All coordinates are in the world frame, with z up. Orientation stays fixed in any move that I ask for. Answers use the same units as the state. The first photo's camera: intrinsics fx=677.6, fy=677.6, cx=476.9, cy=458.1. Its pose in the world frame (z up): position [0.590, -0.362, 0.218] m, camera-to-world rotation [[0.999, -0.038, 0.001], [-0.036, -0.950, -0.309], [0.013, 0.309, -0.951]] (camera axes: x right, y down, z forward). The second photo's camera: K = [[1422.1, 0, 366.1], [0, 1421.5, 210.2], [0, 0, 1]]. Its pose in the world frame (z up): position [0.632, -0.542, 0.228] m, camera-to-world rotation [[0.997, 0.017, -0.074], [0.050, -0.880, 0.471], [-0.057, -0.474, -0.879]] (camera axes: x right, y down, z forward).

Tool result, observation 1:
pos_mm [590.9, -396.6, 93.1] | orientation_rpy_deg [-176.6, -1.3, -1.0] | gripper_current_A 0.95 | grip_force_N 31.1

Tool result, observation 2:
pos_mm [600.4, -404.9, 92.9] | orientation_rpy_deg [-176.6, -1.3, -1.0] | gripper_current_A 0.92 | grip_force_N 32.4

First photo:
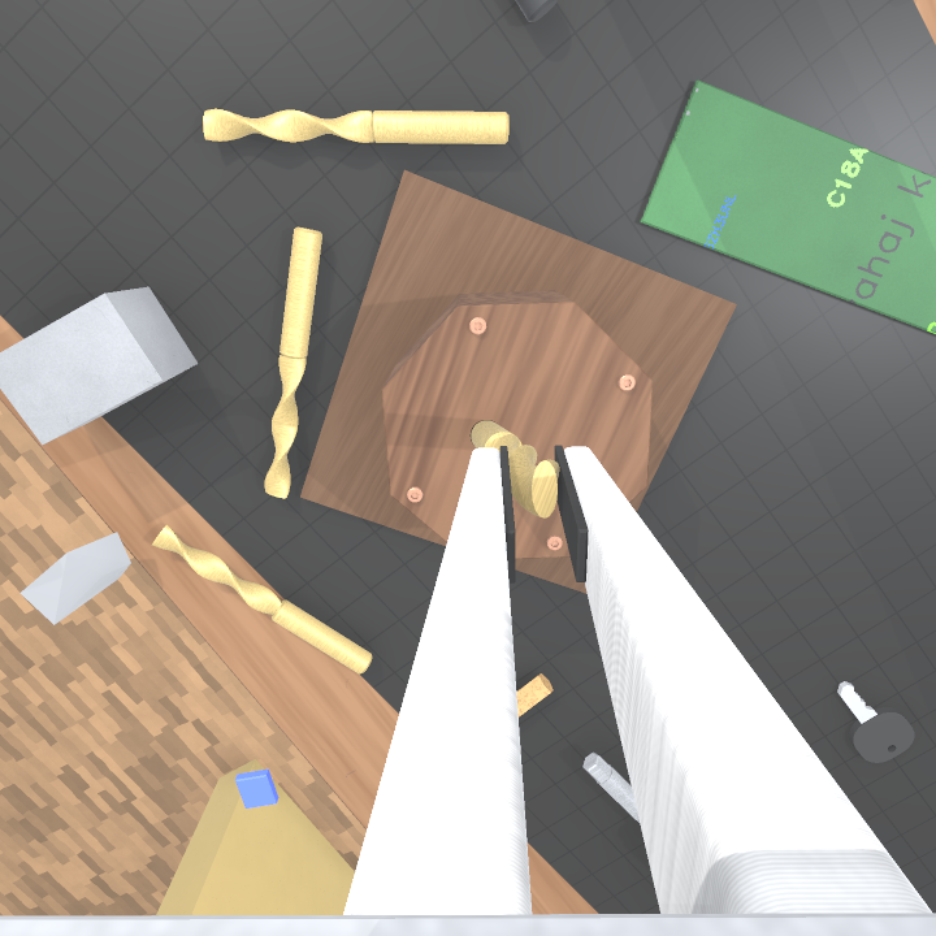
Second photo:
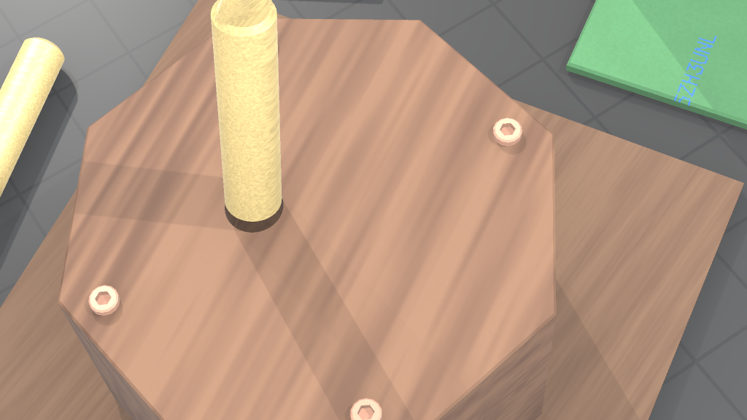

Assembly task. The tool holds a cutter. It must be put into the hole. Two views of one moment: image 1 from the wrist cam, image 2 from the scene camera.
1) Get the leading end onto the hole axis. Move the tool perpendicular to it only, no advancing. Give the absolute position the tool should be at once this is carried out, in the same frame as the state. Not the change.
[600.4, -405.1, 92.9]
